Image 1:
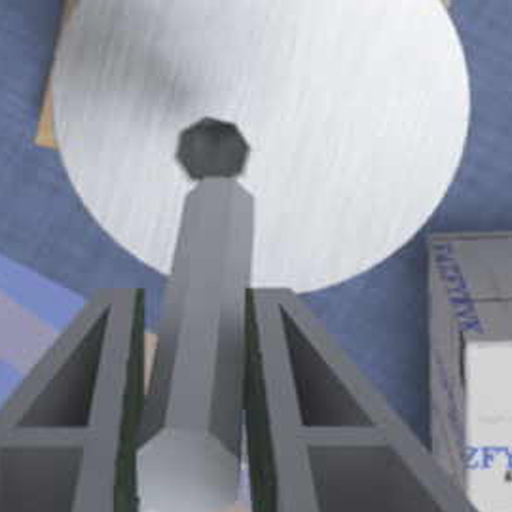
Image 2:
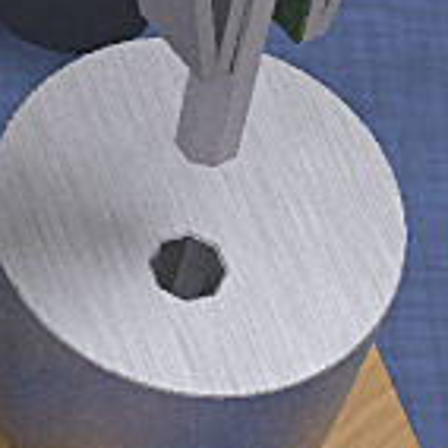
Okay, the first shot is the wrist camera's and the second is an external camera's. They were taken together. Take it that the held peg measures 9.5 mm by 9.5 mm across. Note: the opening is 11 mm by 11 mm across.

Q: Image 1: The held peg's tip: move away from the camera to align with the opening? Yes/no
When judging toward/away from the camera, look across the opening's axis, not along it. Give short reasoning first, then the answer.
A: Image 1: tip at (220, 210), opening at (212, 153)
Image 2: tip at (208, 138), opening at (188, 266)
Let g be the gap along the axis, d the offset away from image 1's camera, and s the offset to the right in image 1
s ≈ 1.4 mm
In image 1 it looks 7.4 mm out along the axis: 0.44 g + 0.9 d - 0.01 s = 7.4
In image 2 it looks 18.8 mm out along the axis: 0.54 g - 0.57 d + 0.62 s = 18.8
Solving: g = 27.6 mm, d = -5.3 mm
Answer: Yes

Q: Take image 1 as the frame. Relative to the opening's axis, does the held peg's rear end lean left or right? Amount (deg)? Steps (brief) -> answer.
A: Tip at (220, 210)
30 mm back along its center line: (202, 349)
If it were straight, that would be at (218, 353)
The difference has a component of 15.7 px left
At about 9.3 px/mm, that's 15.7 / 9.3 = 1.7 mm
Its rear end leans asin(1.7 / 30) = 3° that way, so its tip points right
Answer: 3° left
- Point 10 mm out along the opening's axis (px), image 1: (211, 183)
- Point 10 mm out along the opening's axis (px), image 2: (199, 232)
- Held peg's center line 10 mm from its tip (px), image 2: (216, 101)
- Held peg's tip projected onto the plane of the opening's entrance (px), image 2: (177, 235)
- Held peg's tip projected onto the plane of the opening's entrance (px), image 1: (221, 122)

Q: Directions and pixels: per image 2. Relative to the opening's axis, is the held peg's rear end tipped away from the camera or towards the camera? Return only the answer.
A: Towards
